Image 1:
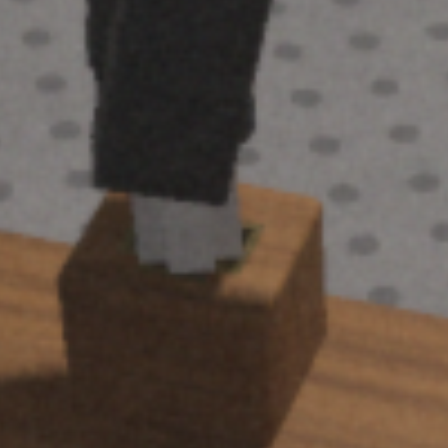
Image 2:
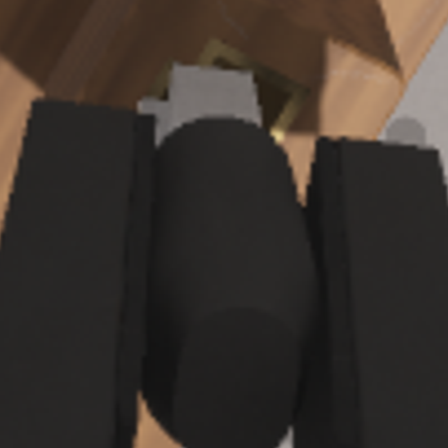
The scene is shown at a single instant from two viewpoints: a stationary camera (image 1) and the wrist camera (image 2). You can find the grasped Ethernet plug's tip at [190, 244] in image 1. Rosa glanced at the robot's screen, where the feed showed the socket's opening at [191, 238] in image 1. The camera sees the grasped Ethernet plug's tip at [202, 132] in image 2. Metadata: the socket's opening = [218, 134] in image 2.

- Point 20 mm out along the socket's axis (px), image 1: [179, 88]
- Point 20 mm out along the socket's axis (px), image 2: [227, 251]
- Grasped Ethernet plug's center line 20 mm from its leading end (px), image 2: [217, 246]
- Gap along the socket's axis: 0.3 mm
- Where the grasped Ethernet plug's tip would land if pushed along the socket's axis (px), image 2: [202, 130]
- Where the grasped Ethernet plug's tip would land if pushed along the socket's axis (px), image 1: [190, 246]

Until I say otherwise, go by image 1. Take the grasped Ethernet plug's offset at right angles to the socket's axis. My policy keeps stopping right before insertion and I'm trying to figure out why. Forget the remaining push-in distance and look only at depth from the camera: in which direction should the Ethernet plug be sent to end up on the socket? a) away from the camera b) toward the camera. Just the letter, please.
a

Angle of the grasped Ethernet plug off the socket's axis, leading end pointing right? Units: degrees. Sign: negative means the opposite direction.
+1

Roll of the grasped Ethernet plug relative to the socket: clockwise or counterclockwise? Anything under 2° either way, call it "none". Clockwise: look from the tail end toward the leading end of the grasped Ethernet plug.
Counterclockwise

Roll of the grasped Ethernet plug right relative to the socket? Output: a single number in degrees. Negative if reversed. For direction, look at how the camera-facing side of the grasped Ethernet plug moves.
+22
